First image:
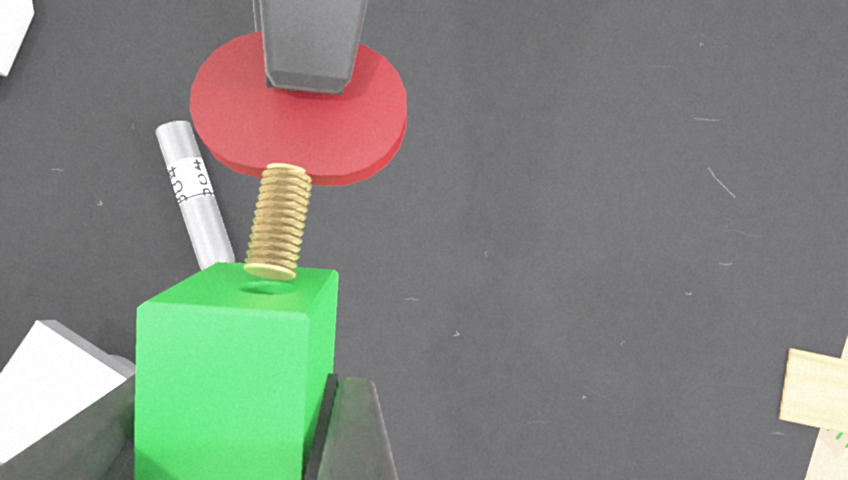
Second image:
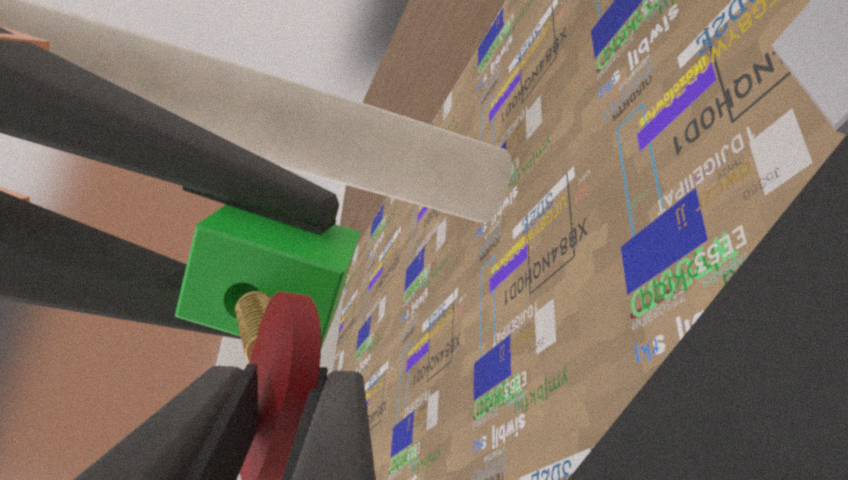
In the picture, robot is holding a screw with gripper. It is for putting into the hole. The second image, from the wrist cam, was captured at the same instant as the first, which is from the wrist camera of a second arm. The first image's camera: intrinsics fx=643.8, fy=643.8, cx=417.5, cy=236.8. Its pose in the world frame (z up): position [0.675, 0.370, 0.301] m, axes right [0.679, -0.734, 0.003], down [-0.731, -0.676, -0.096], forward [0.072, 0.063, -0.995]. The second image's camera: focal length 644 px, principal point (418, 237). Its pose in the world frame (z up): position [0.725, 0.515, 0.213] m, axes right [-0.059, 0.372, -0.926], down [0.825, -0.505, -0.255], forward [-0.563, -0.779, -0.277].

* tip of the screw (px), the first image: (269, 273)
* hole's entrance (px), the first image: (267, 287)
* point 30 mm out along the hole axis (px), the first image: (277, 78)
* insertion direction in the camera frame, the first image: [-0.07, 0.99, 0.13]
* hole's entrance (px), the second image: (243, 301)
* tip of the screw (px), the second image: (254, 306)
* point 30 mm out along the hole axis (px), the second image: (192, 367)
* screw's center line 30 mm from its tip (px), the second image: (277, 395)
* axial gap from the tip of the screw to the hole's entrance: 1.6 mm
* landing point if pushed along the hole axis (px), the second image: (256, 304)
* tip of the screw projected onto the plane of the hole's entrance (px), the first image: (268, 284)
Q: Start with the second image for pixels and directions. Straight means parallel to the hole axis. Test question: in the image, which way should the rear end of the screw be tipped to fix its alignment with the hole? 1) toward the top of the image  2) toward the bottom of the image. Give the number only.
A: 1
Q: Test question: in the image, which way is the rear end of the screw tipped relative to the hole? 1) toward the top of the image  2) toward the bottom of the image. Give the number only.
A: 2
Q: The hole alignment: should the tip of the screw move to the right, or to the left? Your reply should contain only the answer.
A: left
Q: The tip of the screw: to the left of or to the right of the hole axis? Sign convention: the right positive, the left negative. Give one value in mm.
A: 2.7
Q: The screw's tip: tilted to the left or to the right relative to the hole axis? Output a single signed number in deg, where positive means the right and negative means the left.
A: -21.6
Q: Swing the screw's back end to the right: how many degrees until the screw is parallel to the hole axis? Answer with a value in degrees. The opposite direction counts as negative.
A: -21.6
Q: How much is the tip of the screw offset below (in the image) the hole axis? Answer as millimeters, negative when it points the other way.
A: 0.5
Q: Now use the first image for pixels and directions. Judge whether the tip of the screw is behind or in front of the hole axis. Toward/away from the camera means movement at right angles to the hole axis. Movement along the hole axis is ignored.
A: behind
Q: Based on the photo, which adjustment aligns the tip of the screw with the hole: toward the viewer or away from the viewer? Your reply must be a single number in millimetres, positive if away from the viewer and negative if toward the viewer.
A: -2.7
